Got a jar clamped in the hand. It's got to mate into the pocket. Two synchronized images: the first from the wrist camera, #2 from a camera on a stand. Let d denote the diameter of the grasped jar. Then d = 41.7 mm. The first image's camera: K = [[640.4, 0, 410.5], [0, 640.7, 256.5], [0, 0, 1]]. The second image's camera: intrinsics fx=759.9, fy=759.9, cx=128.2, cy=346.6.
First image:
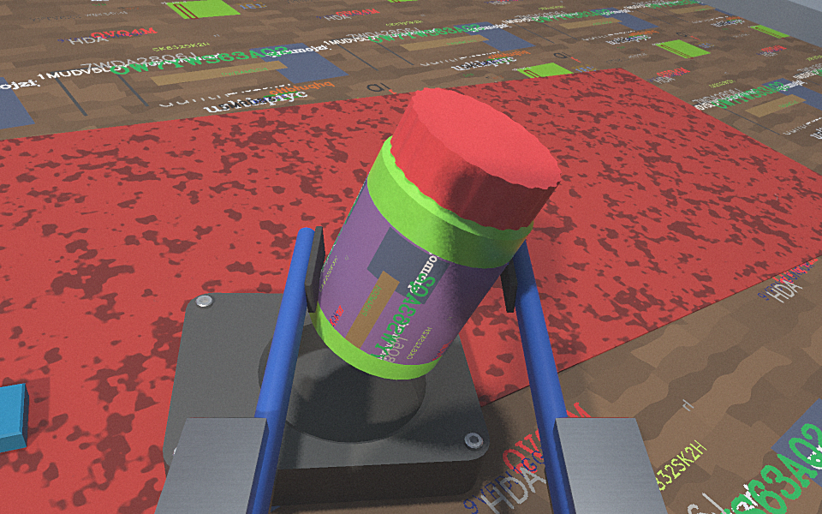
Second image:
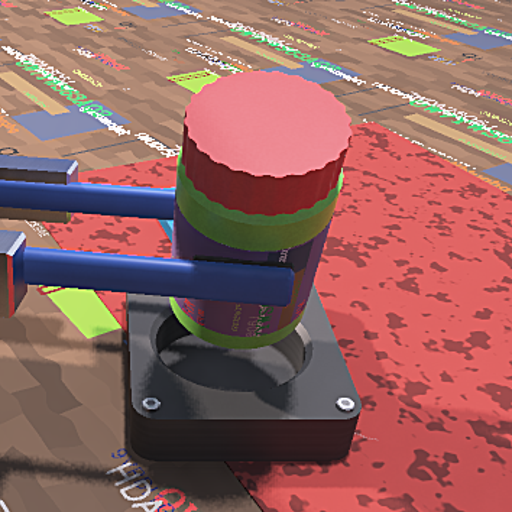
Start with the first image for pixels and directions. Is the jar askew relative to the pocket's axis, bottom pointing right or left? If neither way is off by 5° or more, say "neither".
Left
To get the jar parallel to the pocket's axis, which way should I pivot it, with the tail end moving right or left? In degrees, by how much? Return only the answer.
17° left
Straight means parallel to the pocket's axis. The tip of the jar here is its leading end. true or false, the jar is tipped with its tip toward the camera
true
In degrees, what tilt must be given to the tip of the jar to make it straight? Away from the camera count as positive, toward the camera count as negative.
+2°
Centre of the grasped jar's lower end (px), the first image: [374, 325]
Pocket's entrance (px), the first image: [347, 370]
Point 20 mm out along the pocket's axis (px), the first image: [354, 323]
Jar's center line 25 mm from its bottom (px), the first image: [411, 263]
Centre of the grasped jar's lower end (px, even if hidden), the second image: [236, 298]
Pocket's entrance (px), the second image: [230, 338]
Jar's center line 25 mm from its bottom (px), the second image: [246, 241]
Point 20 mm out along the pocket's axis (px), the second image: [237, 288]
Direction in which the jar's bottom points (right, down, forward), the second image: [0.00, 0.58, 0.81]
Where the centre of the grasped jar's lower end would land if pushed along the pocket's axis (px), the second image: [229, 349]
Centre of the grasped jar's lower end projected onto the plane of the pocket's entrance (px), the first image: [366, 372]
